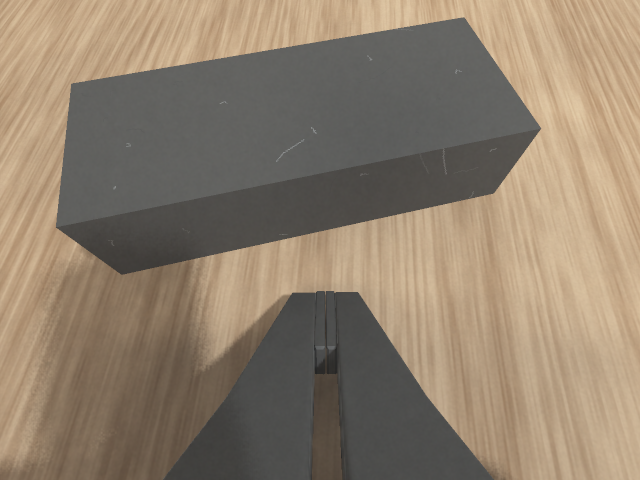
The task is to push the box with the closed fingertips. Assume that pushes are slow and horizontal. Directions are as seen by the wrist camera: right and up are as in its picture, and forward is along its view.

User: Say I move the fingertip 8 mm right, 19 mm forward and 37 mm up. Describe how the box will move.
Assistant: It slides, and turns counterclockwise by about 15° (seen from above).

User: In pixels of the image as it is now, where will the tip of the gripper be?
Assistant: [349, 176]

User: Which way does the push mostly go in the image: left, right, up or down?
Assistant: up

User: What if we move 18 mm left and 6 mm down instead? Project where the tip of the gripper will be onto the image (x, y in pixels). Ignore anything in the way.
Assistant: [259, 325]

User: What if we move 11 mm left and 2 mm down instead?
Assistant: [283, 308]

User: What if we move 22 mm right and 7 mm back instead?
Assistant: [416, 306]
